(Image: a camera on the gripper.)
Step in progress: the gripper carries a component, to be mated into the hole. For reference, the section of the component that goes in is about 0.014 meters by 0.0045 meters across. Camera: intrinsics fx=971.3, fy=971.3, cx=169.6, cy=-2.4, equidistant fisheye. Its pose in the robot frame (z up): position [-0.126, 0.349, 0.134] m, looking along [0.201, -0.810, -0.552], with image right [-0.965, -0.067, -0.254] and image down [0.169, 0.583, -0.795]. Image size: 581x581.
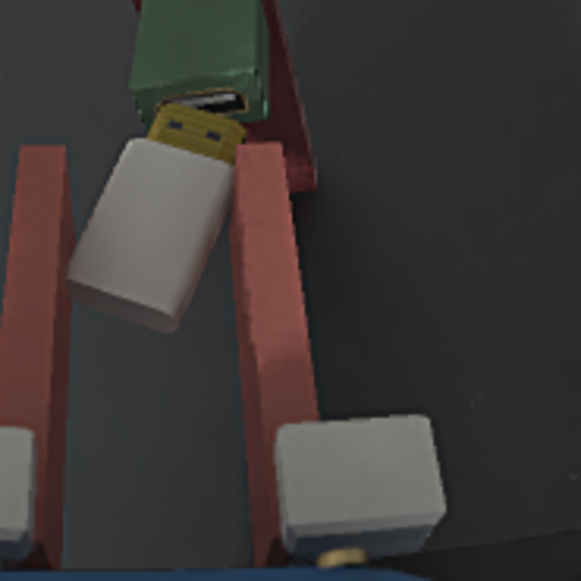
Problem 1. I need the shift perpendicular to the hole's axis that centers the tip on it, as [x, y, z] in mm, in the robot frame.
[1.3, 0.0, -1.8]
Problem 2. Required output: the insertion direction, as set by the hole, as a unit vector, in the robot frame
[0.00, -1.00, 0.00]
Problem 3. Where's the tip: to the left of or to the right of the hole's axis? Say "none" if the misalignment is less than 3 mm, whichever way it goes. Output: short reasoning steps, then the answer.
Tip at (203, 118), hole at (199, 105)
Gap along the axis ≈ 5.4 mm
Pushed straight in, it lands at (205, 95)
Its miss has a component of 4.8 px right
Scale that way ≈ 6.2 px/mm
Offset = 4.8 / 6.2 = 0.8 mm
=> none
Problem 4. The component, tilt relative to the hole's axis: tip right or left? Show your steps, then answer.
Tip at (203, 118)
30 mm back along its center line: (130, 278)
If it were straight, that would be at (194, 269)
The difference has a component of 64.2 px left
At about 7.32 px/mm, that's 64.2 / 7.32 = 8.8 mm
Its tail end leans asin(8.8 / 30) = 17° that way, so its tip points right
=> Right
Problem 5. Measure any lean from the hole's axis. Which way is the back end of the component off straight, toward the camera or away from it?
Away from the camera, by 11°.
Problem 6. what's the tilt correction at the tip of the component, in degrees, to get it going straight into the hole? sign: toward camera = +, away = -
-11°
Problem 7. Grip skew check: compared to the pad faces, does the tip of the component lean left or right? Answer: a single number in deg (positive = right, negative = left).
22
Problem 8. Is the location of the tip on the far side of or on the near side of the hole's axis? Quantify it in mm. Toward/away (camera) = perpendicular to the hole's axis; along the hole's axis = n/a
2.1 mm to the near side
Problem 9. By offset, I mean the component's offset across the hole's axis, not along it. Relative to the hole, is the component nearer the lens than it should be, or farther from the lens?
Nearer
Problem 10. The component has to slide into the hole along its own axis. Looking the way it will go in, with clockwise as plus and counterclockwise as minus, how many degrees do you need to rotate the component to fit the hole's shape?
-15°
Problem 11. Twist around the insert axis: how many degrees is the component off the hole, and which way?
15°, clockwise
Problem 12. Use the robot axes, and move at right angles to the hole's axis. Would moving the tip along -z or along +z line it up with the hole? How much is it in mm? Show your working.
Move right ≈ -0.8 mm, along [-0.96, 0.00, -0.28]
Move to the far side ≈ 2.1 mm, along [0.28, 0.00, -0.96]
z: -0.8 × -0.28 + 2.1 × -0.96 = -1.8 mm
=> 1.8 mm -z
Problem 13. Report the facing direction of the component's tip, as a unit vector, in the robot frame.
[-0.33, -0.94, 0.09]
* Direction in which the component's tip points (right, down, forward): [0.36, -0.68, 0.64]
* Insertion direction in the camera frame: [0.07, -0.58, 0.81]
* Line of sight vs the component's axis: 56°
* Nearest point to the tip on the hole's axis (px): (198, 128)
